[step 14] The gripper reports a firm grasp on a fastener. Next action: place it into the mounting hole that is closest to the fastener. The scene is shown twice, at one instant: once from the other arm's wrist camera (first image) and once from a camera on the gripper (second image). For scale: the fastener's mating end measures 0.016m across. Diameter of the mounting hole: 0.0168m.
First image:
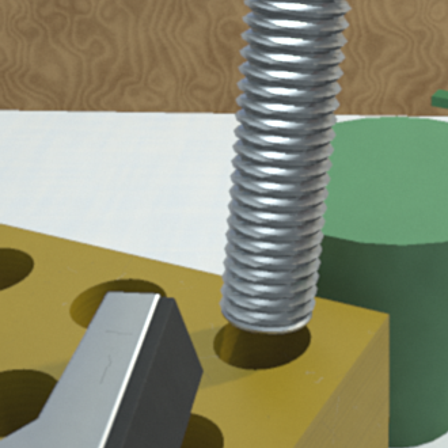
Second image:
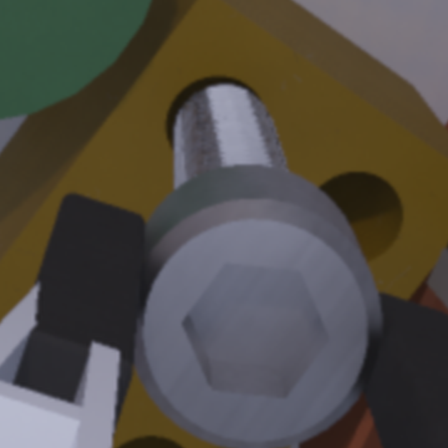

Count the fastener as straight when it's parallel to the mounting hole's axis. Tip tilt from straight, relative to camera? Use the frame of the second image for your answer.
10° away from the camera.
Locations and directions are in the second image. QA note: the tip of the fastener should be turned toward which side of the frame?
Left
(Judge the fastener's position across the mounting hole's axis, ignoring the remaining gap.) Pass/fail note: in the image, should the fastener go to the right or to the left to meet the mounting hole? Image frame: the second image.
To the left
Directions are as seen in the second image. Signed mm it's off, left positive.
-0.8 mm
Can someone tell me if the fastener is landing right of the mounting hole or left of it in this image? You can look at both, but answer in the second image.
It's landing right of it.
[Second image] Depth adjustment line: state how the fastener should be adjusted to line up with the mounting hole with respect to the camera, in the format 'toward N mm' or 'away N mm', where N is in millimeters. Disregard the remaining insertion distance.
away 0.8 mm
